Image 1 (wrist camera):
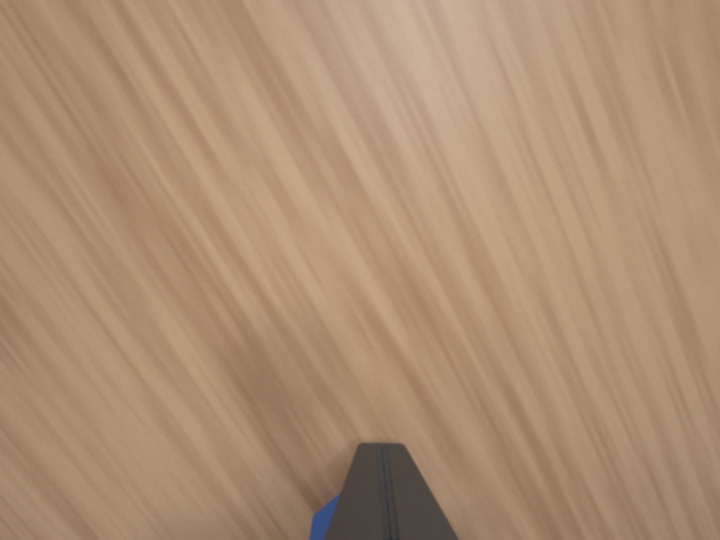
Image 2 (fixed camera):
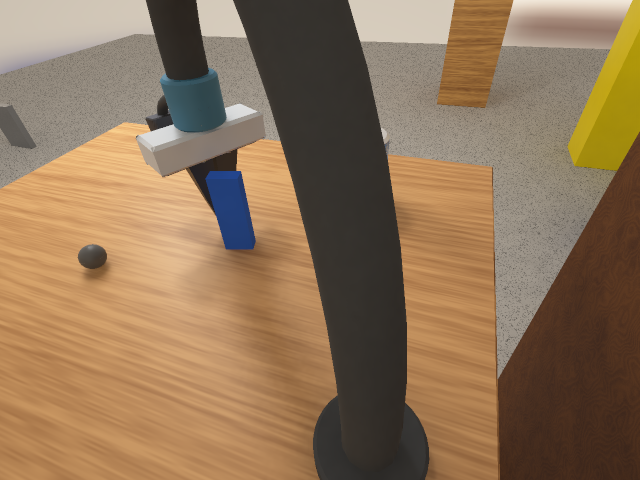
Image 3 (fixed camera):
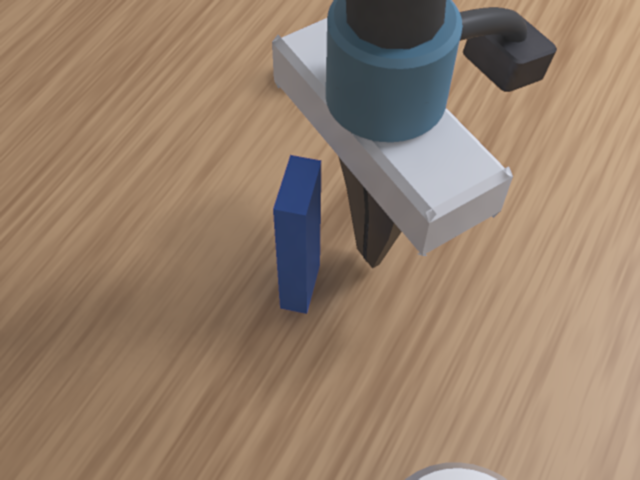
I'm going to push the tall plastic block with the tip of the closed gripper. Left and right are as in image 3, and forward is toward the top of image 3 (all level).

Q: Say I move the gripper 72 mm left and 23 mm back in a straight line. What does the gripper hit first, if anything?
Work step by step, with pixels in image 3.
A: Path of the gripper's tip: (367, 258) to (257, 288)
Height above the table: 7 mm to 7 mm
After 18 mm, a finger hits the tall plastic block at (321, 160).
Answer: The tall plastic block
